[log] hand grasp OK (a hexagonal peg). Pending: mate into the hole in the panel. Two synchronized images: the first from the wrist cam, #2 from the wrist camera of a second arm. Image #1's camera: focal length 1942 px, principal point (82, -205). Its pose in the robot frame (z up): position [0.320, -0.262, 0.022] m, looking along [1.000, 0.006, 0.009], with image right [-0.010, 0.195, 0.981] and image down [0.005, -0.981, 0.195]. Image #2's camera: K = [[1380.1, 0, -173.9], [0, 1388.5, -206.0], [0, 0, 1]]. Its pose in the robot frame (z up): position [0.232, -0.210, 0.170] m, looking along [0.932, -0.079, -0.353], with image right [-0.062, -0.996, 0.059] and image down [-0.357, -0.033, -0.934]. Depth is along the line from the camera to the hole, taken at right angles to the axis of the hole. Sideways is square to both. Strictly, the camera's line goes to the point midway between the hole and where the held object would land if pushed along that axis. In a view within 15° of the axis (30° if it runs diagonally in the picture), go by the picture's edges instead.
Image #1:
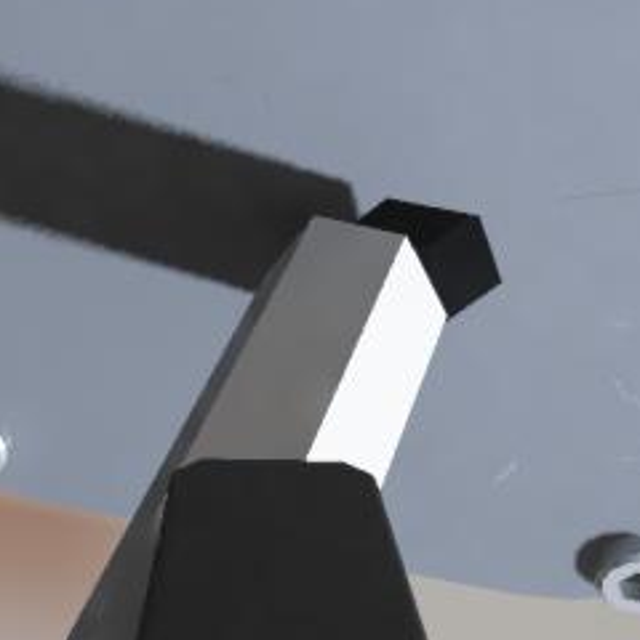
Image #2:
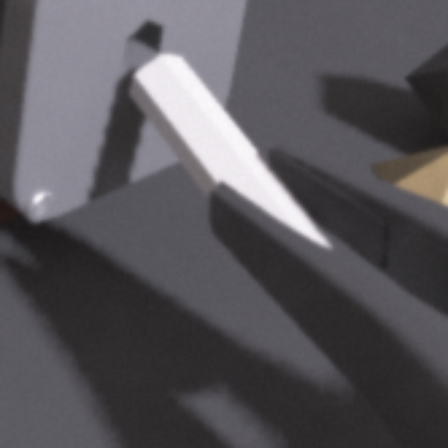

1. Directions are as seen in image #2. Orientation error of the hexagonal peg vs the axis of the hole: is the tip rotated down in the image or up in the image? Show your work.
Tip at (152, 73)
20 mm back along its center line: (224, 165)
If it were straight, that would be at (245, 131)
The difference has a component of 39.8 px down in the image
At about 6.2 px/mm, that's 39.8 / 6.2 = 6.4 mm
Its back end leans asin(6.4 / 20) = 19° that way, so its tip points up in the image
=> Up
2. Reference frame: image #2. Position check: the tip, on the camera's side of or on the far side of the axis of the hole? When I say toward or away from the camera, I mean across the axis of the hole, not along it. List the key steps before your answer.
Image #2: tip at (152, 73), hole at (142, 47)
Image #1: tip at (357, 289), hole at (412, 264)
Let g be the gap along the axis, d the offset away from image #2's camera, and s the offset downward in image #2
s ≈ 2.9 mm
In image #2 it looks 3.6 mm out along the axis: 0.84 g + 0.54 d = 3.6
In image #1 it looks -3.3 mm across the axis (right is positive): -0.81 d - 0.59 s = -3.3
Solving: g = 3.0 mm, d = 2.0 mm
=> Far side
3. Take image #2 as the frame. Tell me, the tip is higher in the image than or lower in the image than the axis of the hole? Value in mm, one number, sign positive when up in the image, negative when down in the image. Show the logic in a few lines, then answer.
Tip at (152, 73), hole at (142, 47)
Gap along the axis ≈ 3.1 mm
Pushed straight in, it lands at (139, 64)
Its miss has a component of 16.6 px down in the image
Scale that way ≈ 5.78 px/mm
Offset = 16.6 / 5.78 = 2.9 mm
=> -2.9
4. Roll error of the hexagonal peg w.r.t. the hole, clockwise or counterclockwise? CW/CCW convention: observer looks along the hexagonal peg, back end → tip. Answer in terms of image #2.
Counterclockwise
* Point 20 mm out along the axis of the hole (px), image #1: (432, 544)
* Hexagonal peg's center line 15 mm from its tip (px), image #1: (284, 446)
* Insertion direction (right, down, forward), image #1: [0.09, -0.51, 0.86]
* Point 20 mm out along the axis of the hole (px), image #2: (234, 103)
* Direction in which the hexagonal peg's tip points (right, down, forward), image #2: [-0.43, -0.61, 0.67]
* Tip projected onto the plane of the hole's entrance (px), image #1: (355, 252)
